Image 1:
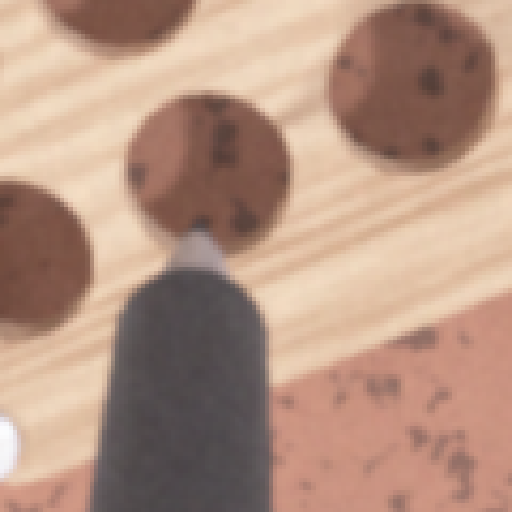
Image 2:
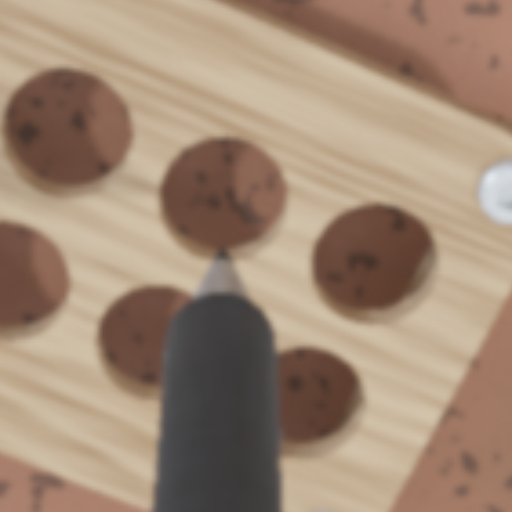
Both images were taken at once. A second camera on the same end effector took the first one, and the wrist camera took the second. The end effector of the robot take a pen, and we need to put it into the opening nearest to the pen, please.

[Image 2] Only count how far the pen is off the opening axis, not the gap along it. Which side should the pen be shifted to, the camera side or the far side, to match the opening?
The camera side, 0.7 mm.
